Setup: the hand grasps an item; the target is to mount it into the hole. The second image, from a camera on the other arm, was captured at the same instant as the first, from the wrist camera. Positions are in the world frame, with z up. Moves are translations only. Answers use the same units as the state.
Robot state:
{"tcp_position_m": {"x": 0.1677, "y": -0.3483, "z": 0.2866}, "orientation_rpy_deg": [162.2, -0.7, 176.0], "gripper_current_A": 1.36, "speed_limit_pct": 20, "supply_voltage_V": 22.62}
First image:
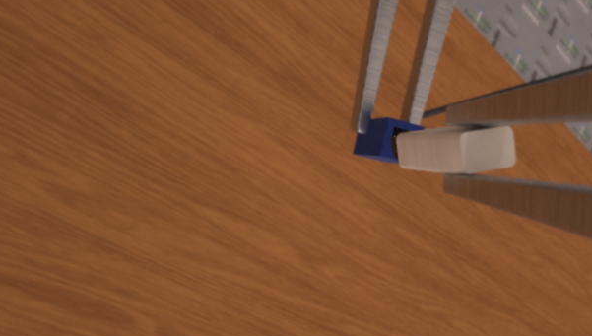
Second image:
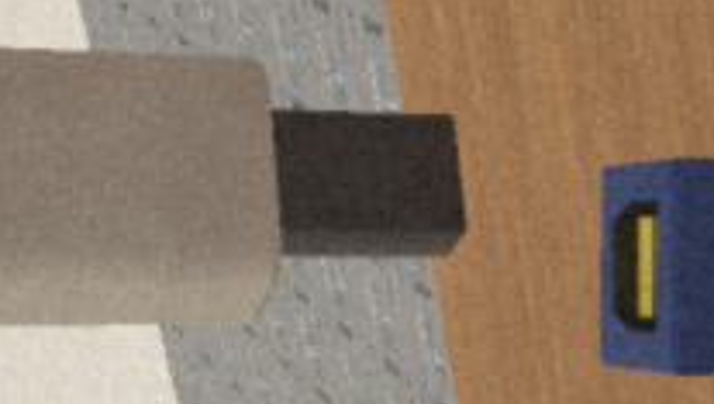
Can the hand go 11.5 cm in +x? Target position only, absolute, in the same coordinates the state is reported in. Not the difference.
{"x": 0.2827, "y": -0.3483, "z": 0.2866}
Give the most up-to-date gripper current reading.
1.36 A
